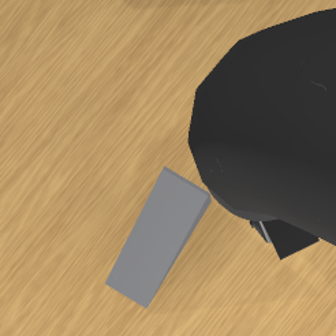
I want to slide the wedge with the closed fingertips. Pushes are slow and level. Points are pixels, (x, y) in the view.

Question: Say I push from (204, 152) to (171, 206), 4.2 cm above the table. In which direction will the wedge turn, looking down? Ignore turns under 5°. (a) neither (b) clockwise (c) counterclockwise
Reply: a
